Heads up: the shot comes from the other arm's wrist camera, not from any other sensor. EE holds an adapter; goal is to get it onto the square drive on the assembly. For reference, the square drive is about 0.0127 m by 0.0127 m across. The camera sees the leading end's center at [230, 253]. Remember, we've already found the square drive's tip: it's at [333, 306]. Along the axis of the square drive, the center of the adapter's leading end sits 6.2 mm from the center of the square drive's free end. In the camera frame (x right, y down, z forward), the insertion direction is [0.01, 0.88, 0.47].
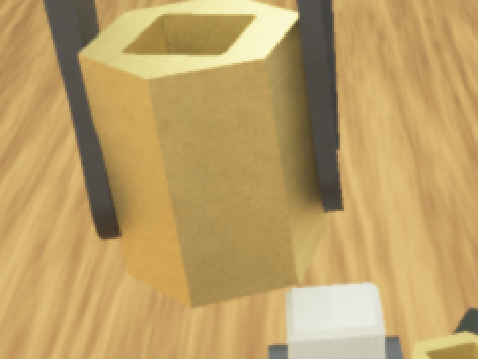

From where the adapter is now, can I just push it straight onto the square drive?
No. Swing the adapter's rear end 3.8° right, pivoting on its leading end. Twist it 19.3° counterclockwise, as seen from its rear end. Shift the adapter 13.1 mm right and 5.2 mm to the near side. Then guide it straight on.
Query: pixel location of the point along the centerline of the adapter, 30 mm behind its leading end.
[192, 42]
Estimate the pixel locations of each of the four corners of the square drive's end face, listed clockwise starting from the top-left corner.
[291, 288], [370, 282], [377, 324], [293, 330]
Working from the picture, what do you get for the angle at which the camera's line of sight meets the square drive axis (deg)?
58.7°
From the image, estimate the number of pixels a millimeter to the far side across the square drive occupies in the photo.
3.9
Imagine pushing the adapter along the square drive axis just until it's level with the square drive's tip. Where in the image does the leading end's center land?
[233, 293]
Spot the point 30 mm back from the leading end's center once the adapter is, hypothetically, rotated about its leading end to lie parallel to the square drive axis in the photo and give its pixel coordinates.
[209, 38]
